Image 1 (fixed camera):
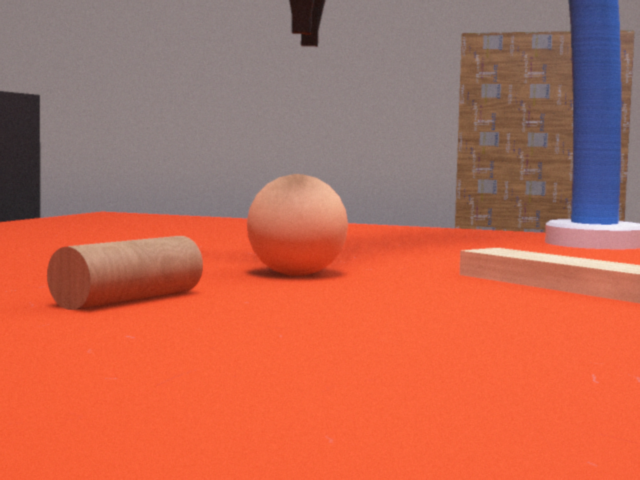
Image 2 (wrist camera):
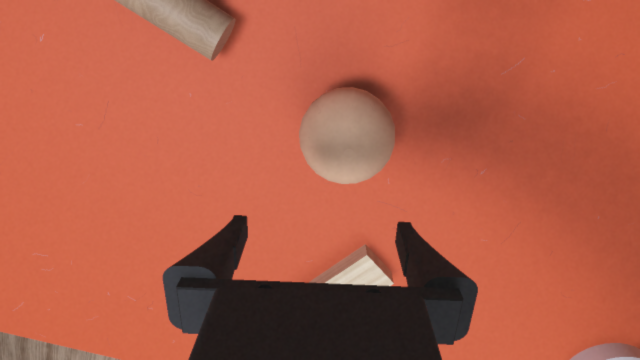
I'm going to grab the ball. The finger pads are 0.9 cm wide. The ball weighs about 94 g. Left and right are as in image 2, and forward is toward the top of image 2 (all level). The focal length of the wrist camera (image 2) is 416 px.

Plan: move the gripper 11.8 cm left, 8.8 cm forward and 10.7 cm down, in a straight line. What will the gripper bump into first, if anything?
Nothing

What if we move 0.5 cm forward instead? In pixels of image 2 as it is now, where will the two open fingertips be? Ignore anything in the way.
(247, 217) and (396, 223)

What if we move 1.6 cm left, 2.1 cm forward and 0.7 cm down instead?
(210, 176) and (360, 182)
